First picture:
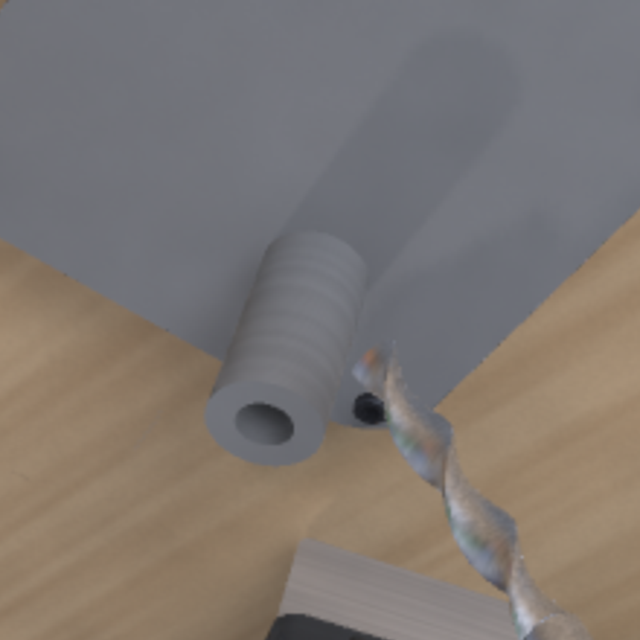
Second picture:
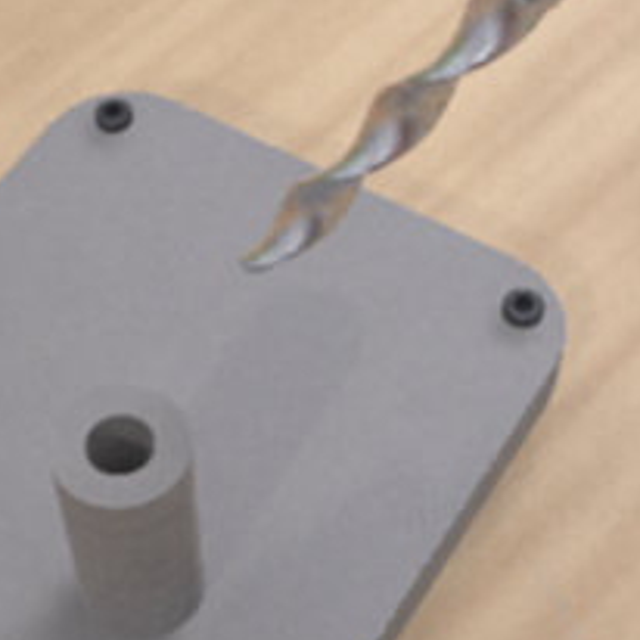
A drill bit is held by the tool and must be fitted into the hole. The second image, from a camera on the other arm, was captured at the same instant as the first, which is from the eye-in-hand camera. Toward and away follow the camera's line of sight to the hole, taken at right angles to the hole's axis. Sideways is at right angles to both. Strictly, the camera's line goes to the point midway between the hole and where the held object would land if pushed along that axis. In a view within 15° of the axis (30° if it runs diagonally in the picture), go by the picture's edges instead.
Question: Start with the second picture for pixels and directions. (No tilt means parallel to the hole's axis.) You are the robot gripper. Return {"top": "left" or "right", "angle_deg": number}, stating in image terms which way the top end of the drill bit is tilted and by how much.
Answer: {"top": "right", "angle_deg": 32.6}
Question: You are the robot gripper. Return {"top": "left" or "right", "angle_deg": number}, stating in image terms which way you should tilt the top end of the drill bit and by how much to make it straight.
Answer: {"top": "left", "angle_deg": 32.6}
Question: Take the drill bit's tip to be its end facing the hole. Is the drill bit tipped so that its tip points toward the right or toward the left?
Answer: Its tip points toward the left.
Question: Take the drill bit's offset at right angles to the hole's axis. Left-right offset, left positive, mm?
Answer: -12.4 mm
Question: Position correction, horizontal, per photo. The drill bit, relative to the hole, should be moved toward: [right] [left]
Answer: Left
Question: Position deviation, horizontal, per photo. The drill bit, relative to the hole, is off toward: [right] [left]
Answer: Right
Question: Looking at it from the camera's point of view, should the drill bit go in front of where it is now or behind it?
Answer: front
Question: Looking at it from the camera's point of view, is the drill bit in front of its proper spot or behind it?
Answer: behind
